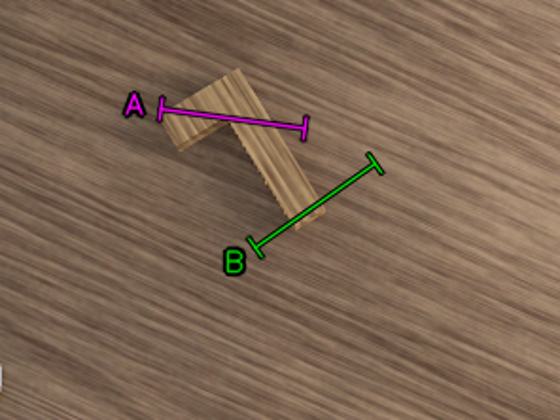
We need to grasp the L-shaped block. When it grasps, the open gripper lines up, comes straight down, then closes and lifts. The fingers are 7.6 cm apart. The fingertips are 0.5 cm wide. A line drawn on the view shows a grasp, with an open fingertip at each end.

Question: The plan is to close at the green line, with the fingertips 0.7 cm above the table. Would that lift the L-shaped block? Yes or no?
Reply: Yes
